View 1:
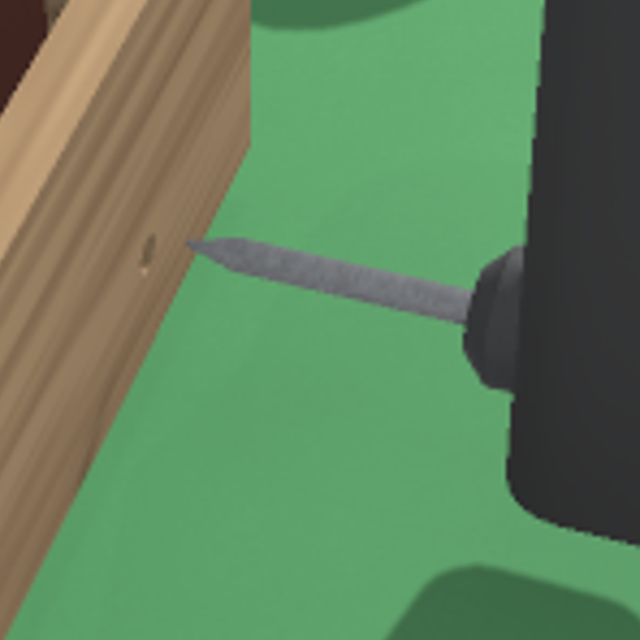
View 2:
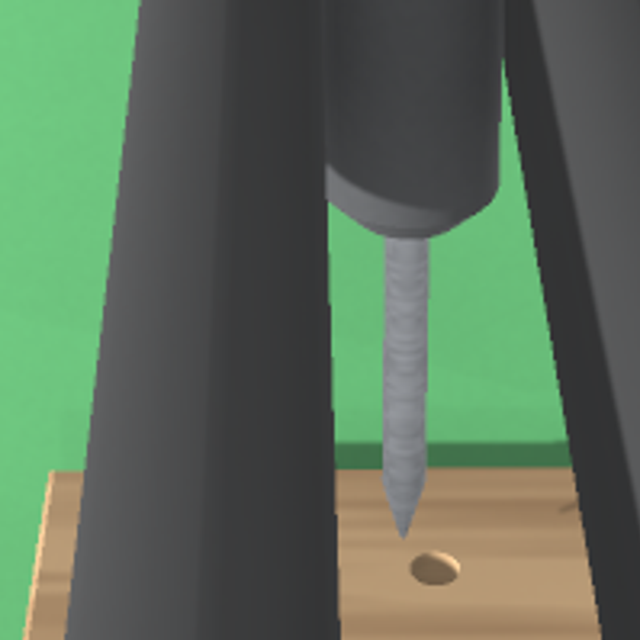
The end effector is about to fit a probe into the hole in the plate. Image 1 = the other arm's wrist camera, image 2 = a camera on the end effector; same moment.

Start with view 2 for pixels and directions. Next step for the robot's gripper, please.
Move the probe 0.002 m right. Then push it straight in.
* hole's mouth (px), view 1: [148, 254]
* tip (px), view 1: [186, 243]
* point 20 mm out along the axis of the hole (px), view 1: [399, 311]
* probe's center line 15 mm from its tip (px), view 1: [374, 286]
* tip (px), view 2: [402, 536]
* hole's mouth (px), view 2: [434, 568]
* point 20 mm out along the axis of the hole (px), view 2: [435, 284]
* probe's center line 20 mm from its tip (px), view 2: [406, 251]
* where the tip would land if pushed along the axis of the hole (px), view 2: [402, 570]
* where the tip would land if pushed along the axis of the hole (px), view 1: [156, 236]

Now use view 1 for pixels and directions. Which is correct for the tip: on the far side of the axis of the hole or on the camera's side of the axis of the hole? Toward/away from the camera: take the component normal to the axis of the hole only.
far side

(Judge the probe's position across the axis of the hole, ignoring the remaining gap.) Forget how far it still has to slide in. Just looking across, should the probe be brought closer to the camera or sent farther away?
closer

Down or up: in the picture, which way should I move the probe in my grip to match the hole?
down

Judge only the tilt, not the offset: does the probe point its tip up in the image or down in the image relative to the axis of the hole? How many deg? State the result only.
0°
